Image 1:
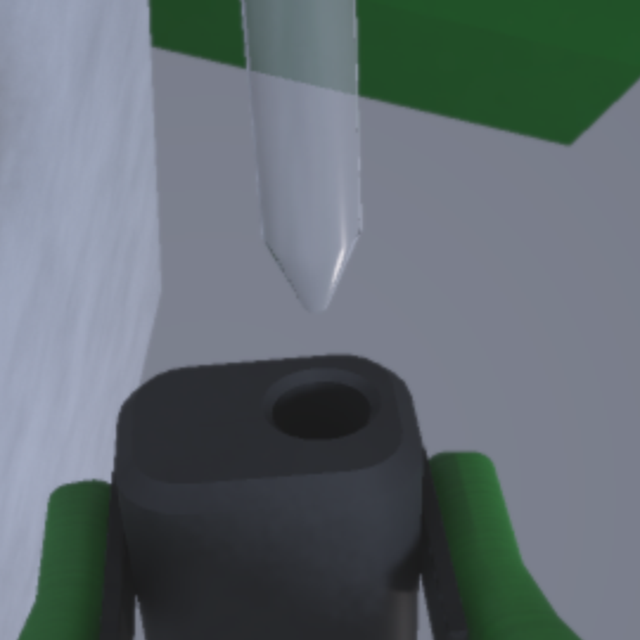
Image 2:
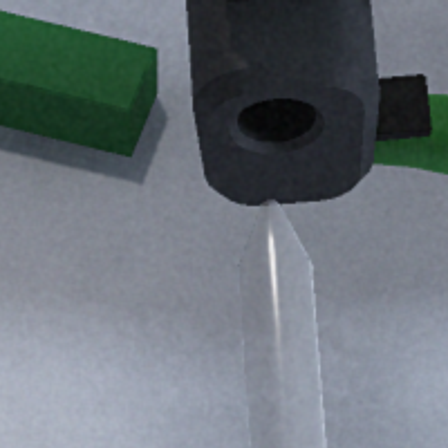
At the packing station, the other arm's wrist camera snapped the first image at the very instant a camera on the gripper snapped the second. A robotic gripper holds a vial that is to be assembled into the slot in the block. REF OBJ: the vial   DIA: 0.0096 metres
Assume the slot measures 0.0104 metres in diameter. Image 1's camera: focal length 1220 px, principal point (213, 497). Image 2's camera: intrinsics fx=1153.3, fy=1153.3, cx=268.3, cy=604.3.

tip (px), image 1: (315, 306)
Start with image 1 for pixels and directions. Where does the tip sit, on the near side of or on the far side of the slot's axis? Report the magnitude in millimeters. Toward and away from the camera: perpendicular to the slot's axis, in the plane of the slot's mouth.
2 mm to the far side
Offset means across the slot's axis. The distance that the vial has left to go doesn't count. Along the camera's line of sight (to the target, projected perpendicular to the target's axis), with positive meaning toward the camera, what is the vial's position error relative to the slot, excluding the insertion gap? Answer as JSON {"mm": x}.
{"mm": -2}
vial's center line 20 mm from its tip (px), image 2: (280, 351)
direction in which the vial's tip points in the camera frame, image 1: [0.10, 0.75, 0.65]
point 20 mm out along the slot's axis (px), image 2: (288, 269)
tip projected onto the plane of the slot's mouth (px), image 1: (318, 393)
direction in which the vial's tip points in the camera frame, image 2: [-0.07, -0.99, 0.16]
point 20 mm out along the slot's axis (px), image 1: (314, 233)
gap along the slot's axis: 11 mm
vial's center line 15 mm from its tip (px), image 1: (307, 167)
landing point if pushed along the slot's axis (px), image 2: (264, 128)
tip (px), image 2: (270, 204)
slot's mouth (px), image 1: (320, 402)
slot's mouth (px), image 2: (277, 127)
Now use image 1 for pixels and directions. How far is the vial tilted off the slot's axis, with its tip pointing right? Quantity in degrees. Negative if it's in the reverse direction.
1
